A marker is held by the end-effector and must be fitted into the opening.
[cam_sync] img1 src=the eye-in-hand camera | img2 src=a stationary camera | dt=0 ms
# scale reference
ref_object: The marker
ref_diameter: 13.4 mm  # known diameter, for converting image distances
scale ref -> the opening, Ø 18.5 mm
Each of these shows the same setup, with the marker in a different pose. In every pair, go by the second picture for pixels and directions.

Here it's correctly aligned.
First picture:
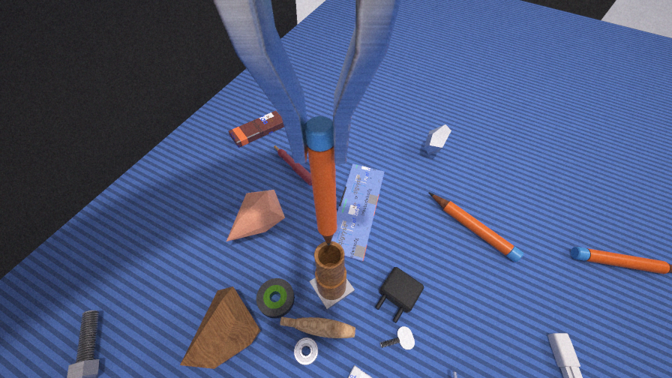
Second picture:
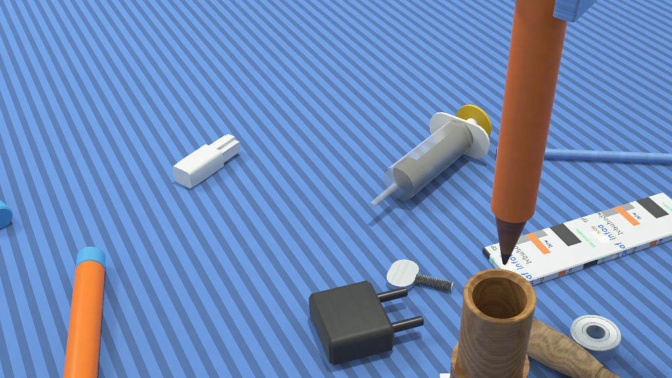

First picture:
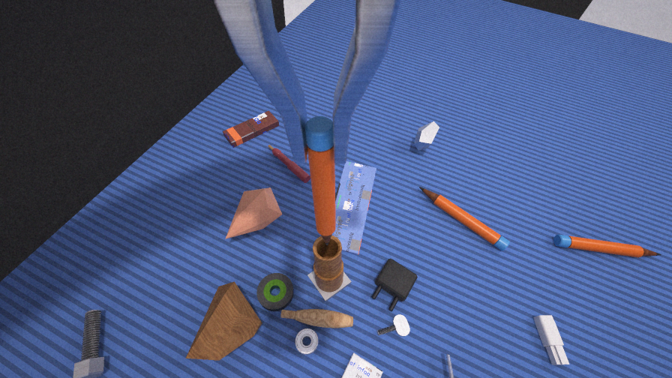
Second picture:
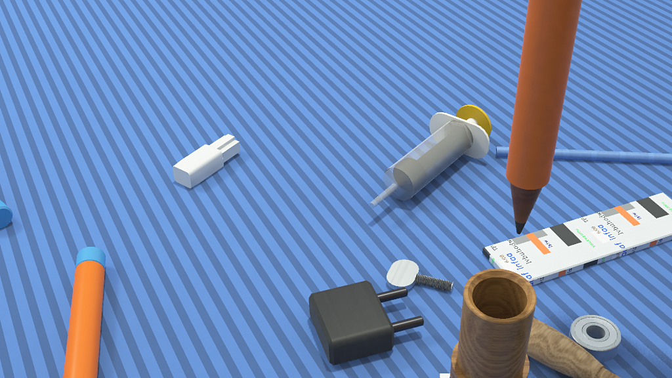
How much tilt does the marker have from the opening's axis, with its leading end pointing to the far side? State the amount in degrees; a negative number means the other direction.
0
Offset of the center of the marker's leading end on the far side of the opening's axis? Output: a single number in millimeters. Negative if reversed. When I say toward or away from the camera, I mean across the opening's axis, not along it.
8.8
